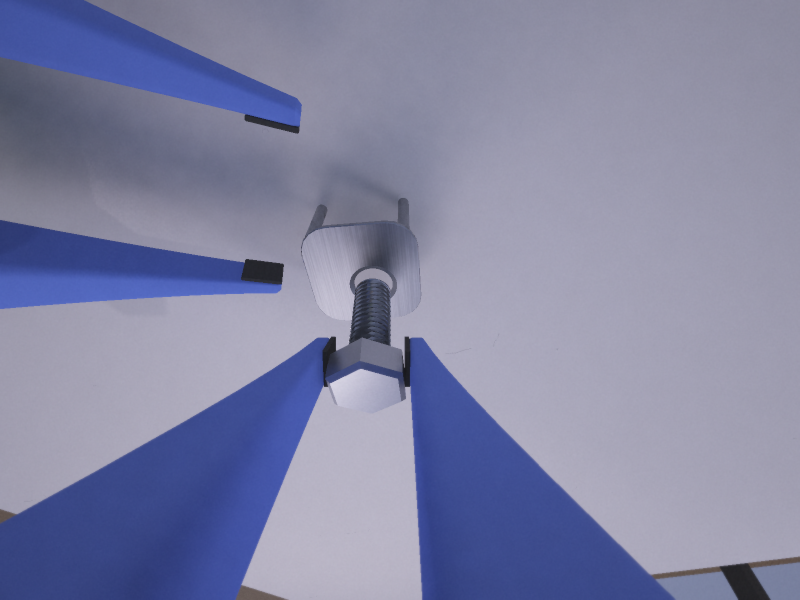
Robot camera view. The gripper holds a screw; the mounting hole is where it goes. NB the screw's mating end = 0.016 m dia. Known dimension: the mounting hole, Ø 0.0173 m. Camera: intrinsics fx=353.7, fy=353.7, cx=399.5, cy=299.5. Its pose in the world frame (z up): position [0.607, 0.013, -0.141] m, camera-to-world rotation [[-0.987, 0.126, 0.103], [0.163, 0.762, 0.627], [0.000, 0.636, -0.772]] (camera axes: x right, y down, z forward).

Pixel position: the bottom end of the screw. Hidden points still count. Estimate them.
(373, 291)
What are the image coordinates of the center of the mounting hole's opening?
(373, 285)
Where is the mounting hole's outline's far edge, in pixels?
(372, 300)
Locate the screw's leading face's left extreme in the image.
(356, 290)
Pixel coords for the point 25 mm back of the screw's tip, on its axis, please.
(370, 332)
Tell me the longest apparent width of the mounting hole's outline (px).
39
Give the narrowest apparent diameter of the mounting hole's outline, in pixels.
30
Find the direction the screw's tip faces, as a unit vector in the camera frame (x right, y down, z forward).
[-0.02, -0.65, 0.76]
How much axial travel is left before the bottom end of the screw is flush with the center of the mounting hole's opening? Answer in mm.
3.5 mm
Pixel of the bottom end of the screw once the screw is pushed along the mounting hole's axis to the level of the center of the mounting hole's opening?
(373, 286)
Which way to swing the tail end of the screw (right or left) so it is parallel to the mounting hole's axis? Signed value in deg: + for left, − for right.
1
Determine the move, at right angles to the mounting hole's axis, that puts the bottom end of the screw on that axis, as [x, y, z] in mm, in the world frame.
[-0.2, -0.8, 0.0]
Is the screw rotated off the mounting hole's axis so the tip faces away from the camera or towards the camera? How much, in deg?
1° towards
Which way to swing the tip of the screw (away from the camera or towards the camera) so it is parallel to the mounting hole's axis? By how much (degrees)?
1° away
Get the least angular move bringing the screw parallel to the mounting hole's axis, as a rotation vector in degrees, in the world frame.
[1, 1, 0]
